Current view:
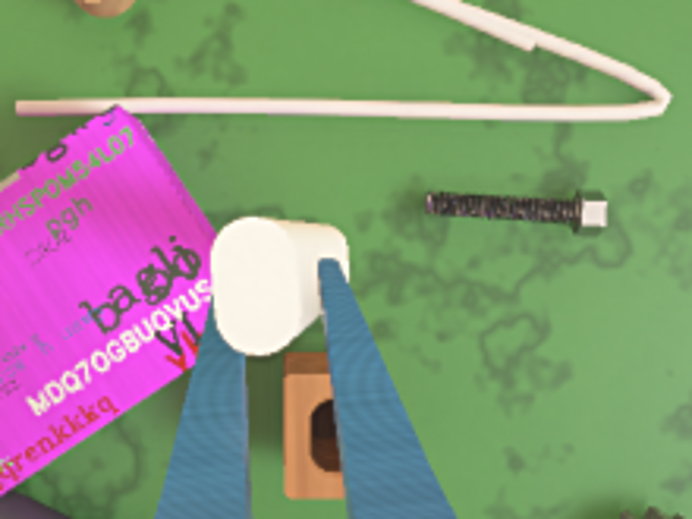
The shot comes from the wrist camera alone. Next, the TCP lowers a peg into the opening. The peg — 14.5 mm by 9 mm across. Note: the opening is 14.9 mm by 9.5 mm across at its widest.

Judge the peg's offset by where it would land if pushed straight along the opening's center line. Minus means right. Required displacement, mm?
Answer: -2.6 mm
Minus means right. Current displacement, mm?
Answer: 2.6 mm
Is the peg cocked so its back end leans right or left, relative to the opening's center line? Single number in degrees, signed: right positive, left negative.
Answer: -8
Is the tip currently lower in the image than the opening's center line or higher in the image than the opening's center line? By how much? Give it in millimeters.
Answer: 35.4 mm higher
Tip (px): (324, 263)
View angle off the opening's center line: 12°
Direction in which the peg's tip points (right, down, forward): [0.16, 0.00, 0.99]
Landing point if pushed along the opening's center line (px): (320, 260)
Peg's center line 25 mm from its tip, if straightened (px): (331, 269)
